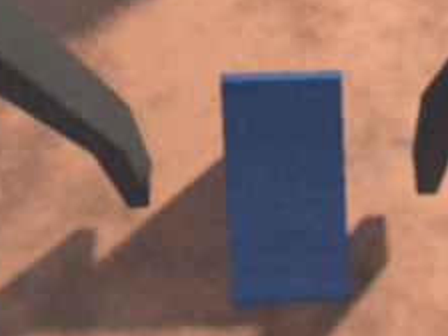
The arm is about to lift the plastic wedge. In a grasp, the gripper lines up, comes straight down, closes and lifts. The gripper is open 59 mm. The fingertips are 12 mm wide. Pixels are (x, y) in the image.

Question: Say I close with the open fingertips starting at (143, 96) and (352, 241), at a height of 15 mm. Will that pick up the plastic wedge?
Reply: No.
